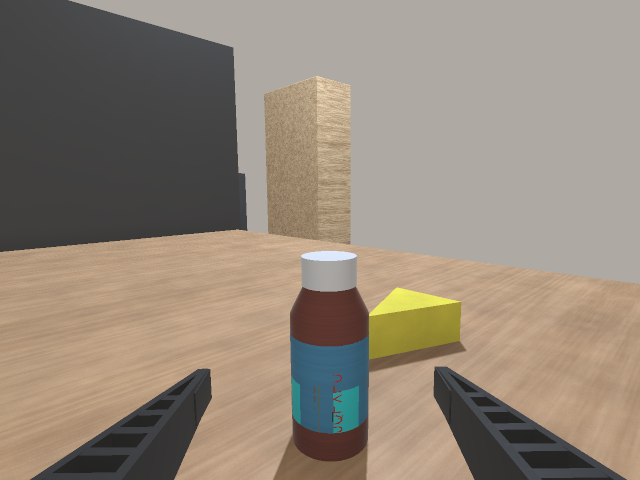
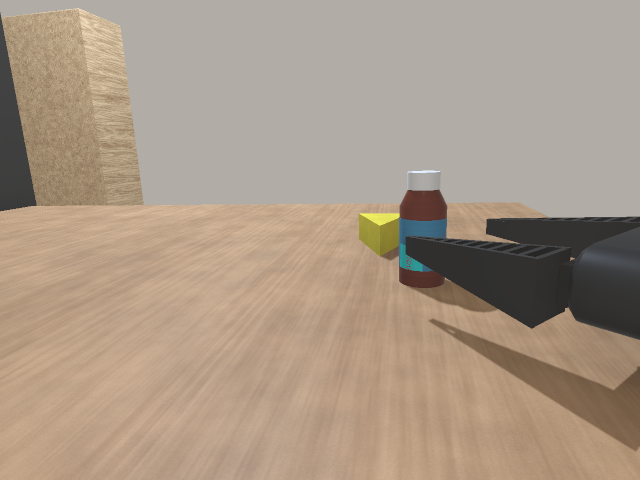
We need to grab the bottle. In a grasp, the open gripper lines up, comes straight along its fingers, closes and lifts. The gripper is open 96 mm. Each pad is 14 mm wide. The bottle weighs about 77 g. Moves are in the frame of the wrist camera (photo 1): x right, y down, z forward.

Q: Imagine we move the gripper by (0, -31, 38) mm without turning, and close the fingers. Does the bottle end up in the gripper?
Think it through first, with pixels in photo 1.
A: Open fingertips: (232, 297) and (412, 295)
Their height above the table: 74 mm
Way in: clear.
The fingers overlap it by 28 mm from their tips.
Width at the pads: 40 mm
Once gripped, the pads press on it head-on.
Weight: about 77 g
Center of mass: (329, 357)
The pads can hold that.
Answer: Yes

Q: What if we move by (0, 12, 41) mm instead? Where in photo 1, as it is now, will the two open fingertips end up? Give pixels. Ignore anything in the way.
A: (233, 376) and (410, 374)

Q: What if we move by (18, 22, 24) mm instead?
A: (260, 409) and (454, 407)
